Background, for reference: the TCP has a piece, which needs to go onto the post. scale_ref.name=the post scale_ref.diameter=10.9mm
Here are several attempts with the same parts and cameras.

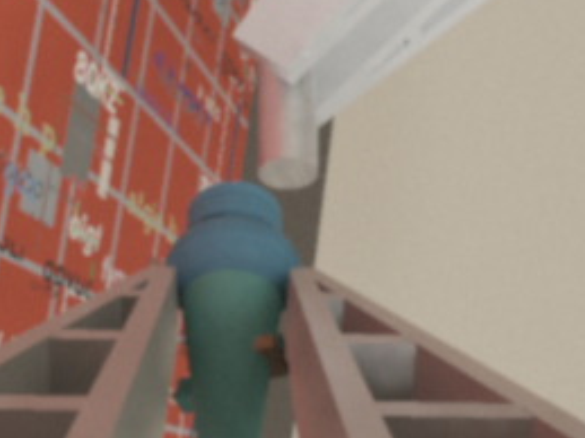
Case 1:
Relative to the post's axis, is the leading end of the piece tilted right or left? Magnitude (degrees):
0 degrees
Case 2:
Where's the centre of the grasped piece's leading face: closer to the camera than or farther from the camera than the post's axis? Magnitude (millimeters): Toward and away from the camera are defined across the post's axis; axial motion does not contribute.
4.6 mm farther

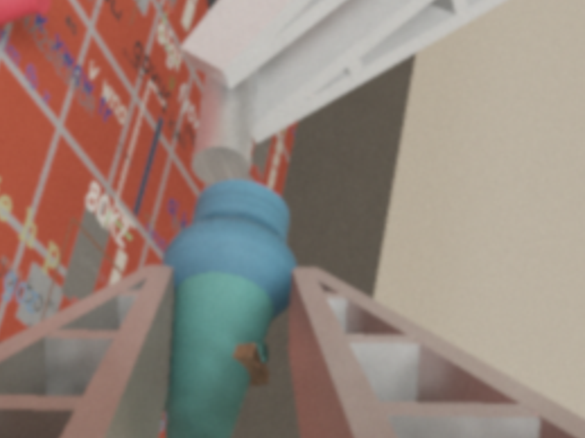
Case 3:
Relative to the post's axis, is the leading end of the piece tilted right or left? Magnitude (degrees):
4 degrees right
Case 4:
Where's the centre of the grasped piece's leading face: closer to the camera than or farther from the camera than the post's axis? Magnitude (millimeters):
0.5 mm closer

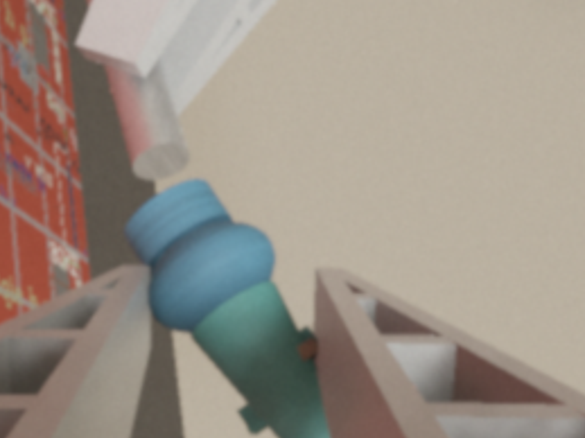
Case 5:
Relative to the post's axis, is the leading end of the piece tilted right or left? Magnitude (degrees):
17 degrees left
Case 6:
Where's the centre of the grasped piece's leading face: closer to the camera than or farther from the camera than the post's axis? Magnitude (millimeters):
4.9 mm closer
